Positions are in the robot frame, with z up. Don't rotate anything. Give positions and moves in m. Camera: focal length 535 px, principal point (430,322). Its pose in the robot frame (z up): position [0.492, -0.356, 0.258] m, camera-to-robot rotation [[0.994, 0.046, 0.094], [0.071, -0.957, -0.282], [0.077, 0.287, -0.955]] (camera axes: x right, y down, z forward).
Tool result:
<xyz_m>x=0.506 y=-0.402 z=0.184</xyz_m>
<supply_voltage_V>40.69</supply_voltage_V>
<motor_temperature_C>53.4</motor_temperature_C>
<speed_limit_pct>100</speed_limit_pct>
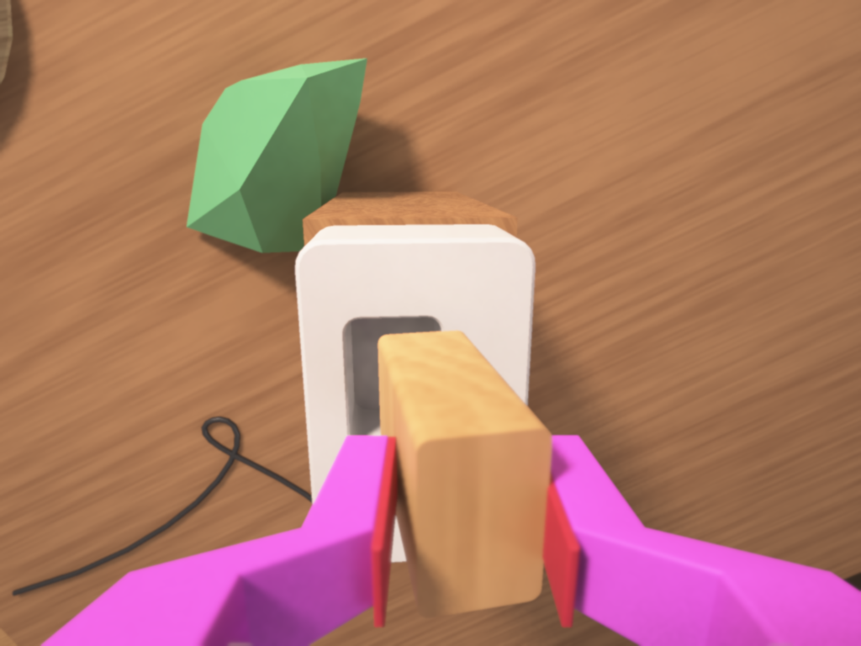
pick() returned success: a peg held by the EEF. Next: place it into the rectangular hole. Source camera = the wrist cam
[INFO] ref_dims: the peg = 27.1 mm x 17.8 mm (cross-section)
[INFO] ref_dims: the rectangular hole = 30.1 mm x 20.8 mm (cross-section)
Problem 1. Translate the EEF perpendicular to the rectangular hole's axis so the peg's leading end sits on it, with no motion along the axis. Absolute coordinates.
x=0.500 y=-0.403 z=0.184
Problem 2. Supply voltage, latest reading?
40.69 V
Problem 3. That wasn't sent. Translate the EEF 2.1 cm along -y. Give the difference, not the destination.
x=0.000 y=-0.021 z=0.000
